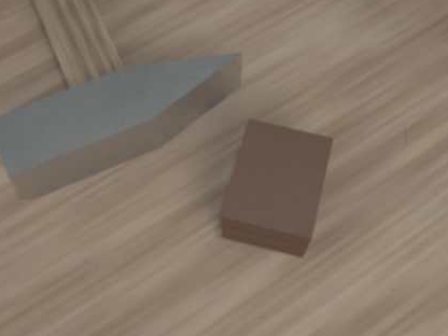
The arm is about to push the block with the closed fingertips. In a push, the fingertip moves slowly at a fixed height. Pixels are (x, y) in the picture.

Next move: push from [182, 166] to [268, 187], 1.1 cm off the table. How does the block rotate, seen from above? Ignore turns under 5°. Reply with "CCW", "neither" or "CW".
neither
